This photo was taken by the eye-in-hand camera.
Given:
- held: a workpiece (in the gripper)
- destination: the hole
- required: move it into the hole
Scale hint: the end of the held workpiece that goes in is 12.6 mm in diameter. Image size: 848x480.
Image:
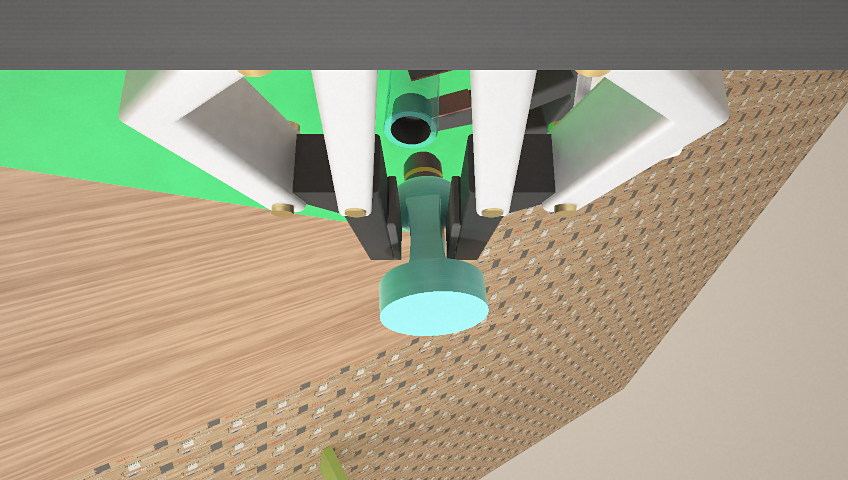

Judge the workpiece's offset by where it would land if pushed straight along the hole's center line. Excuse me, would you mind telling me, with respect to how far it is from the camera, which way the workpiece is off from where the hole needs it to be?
Too near the camera
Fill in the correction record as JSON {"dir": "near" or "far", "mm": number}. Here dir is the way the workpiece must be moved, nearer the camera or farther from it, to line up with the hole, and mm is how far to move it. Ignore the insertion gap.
{"dir": "far", "mm": 5}
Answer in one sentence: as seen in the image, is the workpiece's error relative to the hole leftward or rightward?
Its error is rightward.
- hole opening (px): (410, 130)
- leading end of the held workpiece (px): (422, 161)
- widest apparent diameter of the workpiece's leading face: 31 px
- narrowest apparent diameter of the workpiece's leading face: 20 px
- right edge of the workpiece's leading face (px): (437, 161)
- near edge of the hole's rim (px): (411, 116)
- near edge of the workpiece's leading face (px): (422, 151)
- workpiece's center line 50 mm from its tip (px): (433, 299)
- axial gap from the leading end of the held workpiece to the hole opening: 1.8 cm
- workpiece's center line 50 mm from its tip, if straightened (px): (414, 300)
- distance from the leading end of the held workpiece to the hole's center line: 0.7 cm
